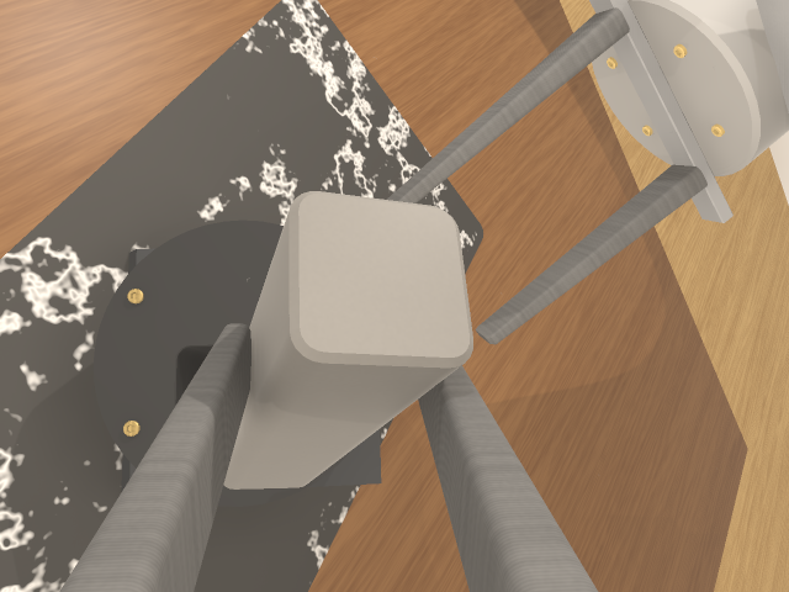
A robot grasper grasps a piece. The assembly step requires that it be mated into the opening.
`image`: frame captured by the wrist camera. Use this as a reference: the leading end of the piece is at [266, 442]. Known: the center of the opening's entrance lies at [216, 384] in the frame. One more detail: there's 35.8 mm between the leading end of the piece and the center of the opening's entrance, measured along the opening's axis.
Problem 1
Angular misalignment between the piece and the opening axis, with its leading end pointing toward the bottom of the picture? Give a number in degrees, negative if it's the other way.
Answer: 16
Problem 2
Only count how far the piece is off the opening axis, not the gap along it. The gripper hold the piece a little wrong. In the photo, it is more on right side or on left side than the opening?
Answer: Right side
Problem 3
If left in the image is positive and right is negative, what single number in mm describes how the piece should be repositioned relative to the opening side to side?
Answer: +23 mm
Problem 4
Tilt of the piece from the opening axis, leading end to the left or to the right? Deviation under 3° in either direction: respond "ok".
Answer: Left
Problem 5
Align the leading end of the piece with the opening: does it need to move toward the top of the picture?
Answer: Yes
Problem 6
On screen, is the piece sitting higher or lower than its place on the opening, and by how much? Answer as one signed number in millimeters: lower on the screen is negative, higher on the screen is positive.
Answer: -19 mm
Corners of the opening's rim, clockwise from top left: [176, 347], [255, 344], [255, 423], [175, 426]
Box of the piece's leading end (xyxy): [222, 401, 308, 486]
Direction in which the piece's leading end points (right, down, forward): [-0.32, 0.41, 0.85]
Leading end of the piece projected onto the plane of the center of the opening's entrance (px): [276, 435]
